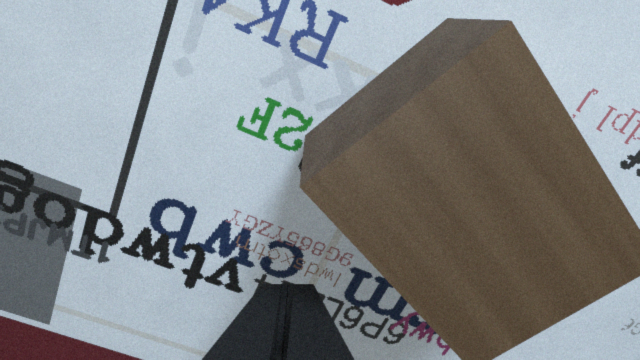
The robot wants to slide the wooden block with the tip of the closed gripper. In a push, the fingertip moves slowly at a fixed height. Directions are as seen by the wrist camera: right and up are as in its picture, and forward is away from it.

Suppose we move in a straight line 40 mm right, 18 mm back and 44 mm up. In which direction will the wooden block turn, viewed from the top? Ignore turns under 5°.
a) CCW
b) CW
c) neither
b
